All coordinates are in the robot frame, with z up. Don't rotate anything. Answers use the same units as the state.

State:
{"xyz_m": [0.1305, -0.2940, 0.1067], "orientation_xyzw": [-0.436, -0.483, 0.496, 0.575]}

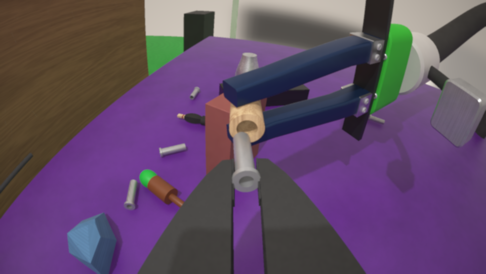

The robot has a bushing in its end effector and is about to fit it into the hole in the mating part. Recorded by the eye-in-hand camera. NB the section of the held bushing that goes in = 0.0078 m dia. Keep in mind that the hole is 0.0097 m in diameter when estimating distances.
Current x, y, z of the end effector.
[0.1305, -0.2940, 0.1067]
